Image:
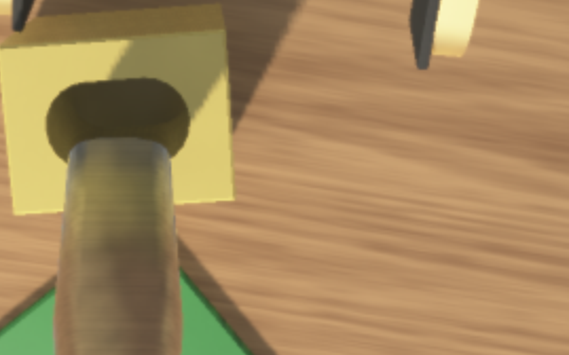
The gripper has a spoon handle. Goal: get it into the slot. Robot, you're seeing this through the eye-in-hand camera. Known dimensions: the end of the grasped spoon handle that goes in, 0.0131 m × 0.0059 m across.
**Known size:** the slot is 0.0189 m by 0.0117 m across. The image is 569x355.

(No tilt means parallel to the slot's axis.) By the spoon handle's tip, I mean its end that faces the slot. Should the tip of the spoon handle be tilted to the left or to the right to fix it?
The tip should be tilted to the right.
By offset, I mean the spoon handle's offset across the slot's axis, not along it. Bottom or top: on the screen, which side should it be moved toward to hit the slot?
top
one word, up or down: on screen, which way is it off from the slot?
down
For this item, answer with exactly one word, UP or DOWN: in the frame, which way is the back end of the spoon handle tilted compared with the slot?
DOWN
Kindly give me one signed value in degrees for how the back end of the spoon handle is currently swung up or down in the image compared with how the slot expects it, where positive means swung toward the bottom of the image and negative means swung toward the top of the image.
+12°
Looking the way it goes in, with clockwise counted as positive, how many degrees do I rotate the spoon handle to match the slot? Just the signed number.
-5
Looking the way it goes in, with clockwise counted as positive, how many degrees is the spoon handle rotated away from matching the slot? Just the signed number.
+5
